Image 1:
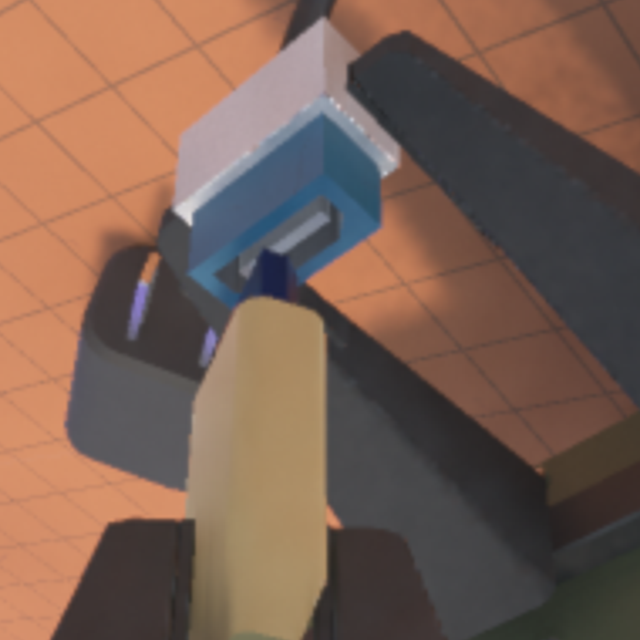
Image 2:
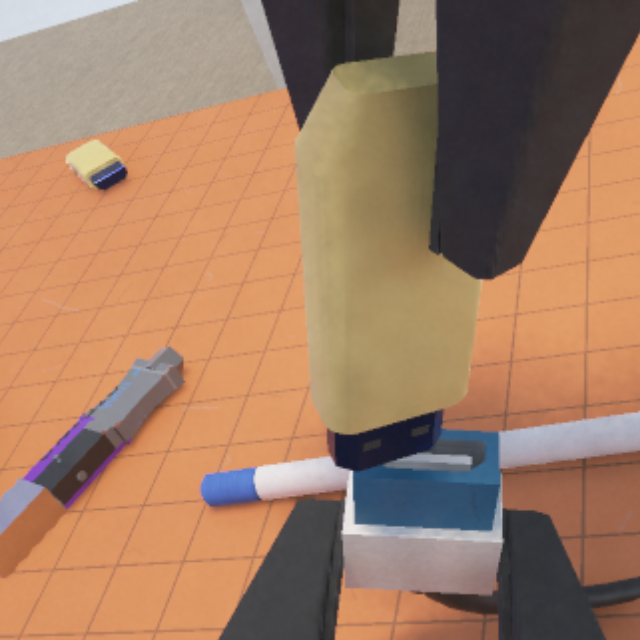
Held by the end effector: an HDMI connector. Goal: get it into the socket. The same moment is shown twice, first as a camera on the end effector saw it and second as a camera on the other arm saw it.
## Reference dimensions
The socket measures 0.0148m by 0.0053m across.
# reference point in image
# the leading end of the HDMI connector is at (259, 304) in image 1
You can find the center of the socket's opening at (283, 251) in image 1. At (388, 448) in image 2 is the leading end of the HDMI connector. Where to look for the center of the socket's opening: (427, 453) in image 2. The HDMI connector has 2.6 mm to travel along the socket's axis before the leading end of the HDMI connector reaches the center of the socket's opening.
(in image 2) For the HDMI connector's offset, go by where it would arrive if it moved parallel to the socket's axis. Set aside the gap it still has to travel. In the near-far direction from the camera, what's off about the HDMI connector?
It's too near the camera.
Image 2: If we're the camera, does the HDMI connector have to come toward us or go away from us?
away from us
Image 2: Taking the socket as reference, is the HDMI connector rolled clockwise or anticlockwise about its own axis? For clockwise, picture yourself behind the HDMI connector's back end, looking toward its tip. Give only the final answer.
Anticlockwise
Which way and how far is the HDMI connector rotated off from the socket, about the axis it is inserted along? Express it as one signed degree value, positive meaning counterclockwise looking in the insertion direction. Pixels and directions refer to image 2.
+27°
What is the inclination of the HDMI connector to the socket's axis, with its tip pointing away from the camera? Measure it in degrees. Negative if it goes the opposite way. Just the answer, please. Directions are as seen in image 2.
-1
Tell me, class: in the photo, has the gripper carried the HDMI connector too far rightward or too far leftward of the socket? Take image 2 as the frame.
It has carried it too far leftward.
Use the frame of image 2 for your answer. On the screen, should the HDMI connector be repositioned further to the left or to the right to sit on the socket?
It should be repositioned further to the right.
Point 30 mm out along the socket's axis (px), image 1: (279, 475)
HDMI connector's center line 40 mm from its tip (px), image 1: (247, 620)
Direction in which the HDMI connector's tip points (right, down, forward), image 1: [0.04, -0.75, 0.66]
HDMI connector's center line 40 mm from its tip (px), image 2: (399, 135)
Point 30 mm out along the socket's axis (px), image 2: (441, 255)
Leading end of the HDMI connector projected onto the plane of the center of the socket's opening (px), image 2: (387, 462)
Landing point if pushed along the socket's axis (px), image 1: (259, 287)
